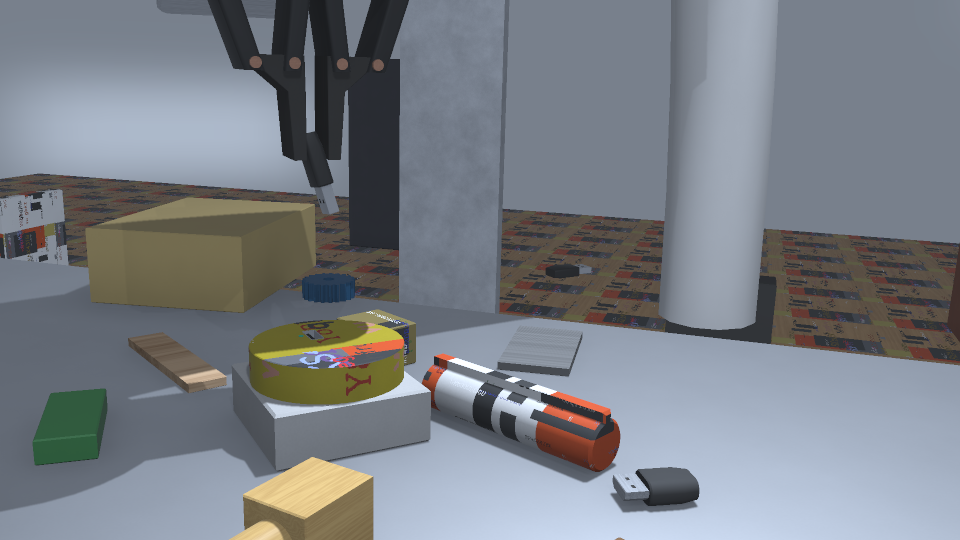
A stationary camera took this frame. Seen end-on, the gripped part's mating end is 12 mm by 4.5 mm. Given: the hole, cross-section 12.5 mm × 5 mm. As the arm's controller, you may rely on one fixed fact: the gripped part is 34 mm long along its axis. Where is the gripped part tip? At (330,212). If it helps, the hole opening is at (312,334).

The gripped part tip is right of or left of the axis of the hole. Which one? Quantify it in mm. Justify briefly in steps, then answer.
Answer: Leading end at (330,212), hole at (312,334)
Gap along the axis ≈ 52.7 mm
Pushed straight in, it lands at (332,332)
Its miss has a component of 19.6 px right
Scale that way ≈ 2.35 px/mm
Offset = 19.6 / 2.35 = 8.3 mm
Final answer: 8.3 mm right

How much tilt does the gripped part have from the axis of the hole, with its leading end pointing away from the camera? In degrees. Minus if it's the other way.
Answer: -4

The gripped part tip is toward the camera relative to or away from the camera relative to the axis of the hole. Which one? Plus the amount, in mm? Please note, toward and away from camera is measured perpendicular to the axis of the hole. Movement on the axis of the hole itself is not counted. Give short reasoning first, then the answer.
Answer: Leading end at (330,212), hole at (312,334)
Gap along the axis ≈ 52.7 mm
Pushed straight in, it lands at (332,332)
Its miss has a component of 2.0 px away from the camera
Scale that way ≈ 0.69 px/mm
Offset = 2.0 / 0.69 = 2.9 mm
Final answer: 2.9 mm away

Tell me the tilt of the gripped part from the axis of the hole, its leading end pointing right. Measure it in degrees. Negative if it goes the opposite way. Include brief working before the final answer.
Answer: Leading end at (330,212)
30 mm back along its center line: (308,143)
If it were straight, that would be at (330,140)
The difference has a component of 21.1 px left
At about 2.46 px/mm, that's 21.1 / 2.46 = 8.6 mm
Its rear end leans asin(8.6 / 30) = 17° that way, so its leading end points right
Final answer: 17

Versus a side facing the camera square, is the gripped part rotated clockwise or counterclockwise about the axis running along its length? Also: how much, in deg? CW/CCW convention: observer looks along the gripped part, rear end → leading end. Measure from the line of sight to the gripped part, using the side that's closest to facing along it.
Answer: 14° counterclockwise

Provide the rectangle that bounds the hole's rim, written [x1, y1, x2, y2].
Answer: [302, 330, 323, 339]

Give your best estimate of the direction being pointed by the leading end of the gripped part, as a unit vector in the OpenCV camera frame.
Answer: [0.27, 0.94, 0.21]

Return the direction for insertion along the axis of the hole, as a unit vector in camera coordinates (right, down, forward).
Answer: [-0.03, 0.97, 0.23]

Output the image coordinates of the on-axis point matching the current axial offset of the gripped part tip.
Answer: (310,213)
